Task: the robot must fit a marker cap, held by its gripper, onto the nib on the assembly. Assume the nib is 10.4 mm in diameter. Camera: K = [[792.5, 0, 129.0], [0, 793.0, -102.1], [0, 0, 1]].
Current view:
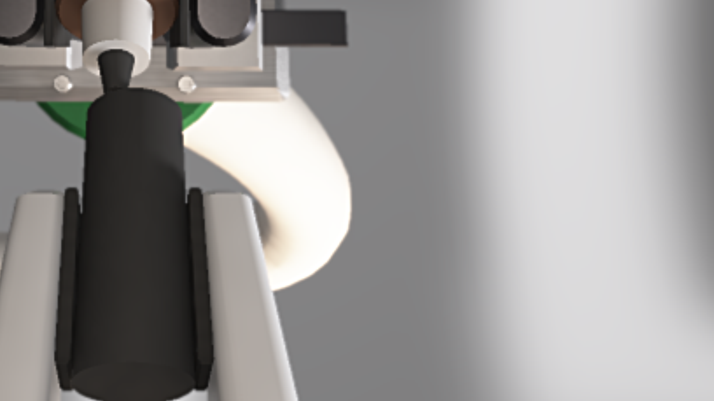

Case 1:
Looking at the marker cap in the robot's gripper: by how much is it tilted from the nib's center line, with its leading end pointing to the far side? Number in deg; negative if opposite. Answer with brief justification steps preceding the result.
Leading end at (134, 114)
30 mm back along its center line: (133, 362)
If it were straight, that would be at (134, 368)
The difference has a component of 4.8 px to the near side
At about 2.91 px/mm, that's 4.8 / 2.91 = 1.6 mm
Its rear end leans asin(1.6 / 30) = 3° that way, so its leading end points to the far side
Answer: 3
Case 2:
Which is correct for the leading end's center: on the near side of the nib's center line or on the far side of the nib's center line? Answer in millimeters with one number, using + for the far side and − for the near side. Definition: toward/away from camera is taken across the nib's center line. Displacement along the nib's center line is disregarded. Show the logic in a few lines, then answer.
Leading end at (134, 114), nib at (115, 93)
Gap along the axis ≈ 1.9 mm
Pushed straight on, it lands at (134, 102)
Its miss has a component of 8.6 px to the far side
Scale that way ≈ 4.05 px/mm
Offset = 8.6 / 4.05 = 2.1 mm
Answer: 2.1
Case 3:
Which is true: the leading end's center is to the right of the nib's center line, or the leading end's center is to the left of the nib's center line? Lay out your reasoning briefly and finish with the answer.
Leading end at (134, 114), nib at (115, 93)
Gap along the axis ≈ 1.9 mm
Pushed straight on, it lands at (134, 102)
Its miss has a component of 19.1 px right
Scale that way ≈ 7.48 px/mm
Offset = 19.1 / 7.48 = 2.6 mm
Answer: right
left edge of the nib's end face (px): (103, 93)
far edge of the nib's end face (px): (115, 99)
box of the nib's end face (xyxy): [103, 87, 127, 99]
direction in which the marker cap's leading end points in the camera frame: [0.01, -0.66, 0.75]
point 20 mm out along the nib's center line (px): (112, 246)
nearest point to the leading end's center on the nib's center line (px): (115, 105)
